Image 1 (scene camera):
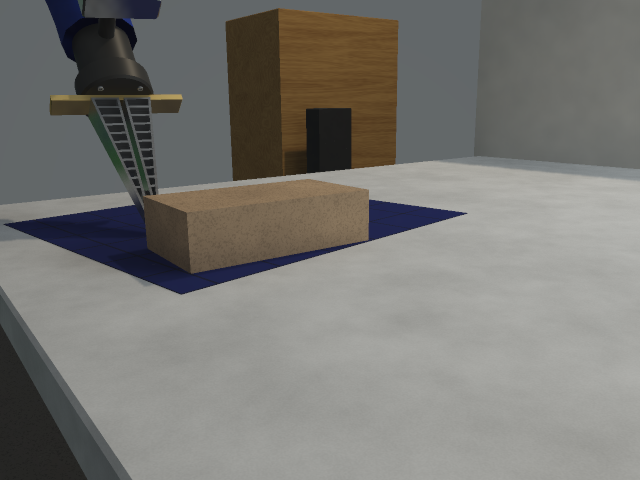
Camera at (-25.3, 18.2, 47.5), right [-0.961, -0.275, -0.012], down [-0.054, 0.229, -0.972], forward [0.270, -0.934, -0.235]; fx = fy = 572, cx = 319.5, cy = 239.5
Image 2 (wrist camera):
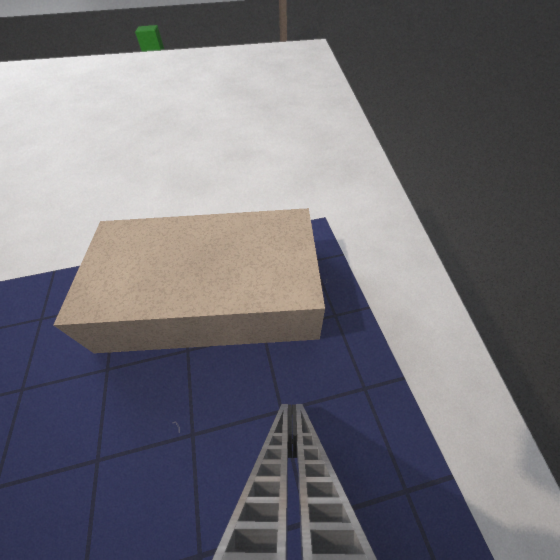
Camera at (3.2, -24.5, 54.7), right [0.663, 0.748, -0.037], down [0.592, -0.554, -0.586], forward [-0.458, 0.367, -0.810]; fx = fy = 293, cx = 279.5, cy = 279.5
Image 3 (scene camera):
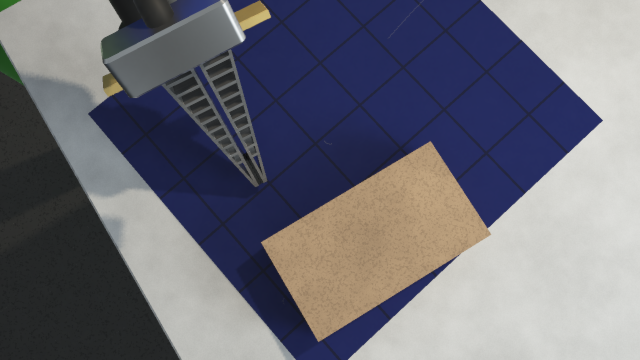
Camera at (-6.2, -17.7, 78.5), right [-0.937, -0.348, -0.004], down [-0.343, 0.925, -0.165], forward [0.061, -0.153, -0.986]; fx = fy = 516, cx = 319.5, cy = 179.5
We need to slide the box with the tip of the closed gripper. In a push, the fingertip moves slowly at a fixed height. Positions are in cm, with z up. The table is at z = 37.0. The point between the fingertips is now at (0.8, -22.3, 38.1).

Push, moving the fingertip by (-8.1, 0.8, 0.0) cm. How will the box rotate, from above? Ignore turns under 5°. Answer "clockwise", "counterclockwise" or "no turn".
no turn

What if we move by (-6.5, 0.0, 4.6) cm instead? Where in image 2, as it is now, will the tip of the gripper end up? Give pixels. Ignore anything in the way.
(202, 288)

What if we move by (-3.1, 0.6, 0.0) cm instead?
(263, 362)

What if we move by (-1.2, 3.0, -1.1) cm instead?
(314, 367)
